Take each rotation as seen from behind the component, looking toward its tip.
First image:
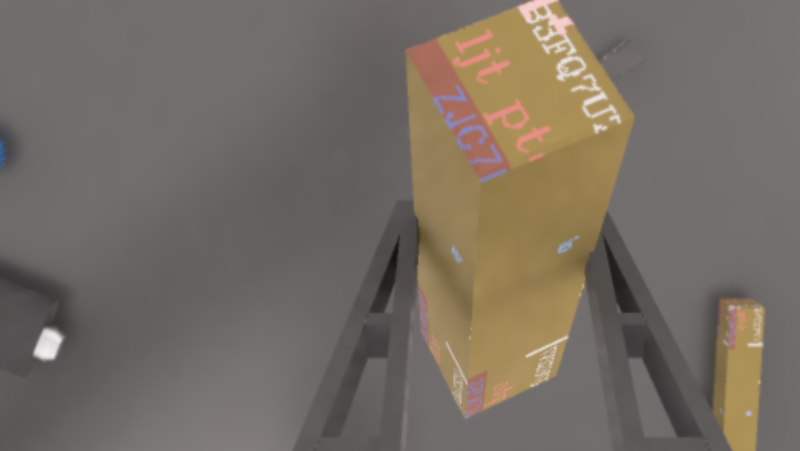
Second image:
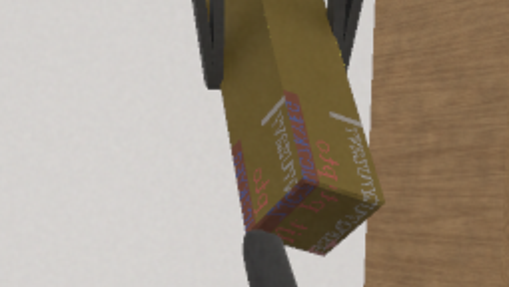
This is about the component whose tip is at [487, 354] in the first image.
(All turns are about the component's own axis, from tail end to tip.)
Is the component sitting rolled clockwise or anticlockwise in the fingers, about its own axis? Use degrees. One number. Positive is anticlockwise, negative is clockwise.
26.4
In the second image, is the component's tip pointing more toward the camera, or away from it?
toward
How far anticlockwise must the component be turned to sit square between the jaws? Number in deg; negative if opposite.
-26.4
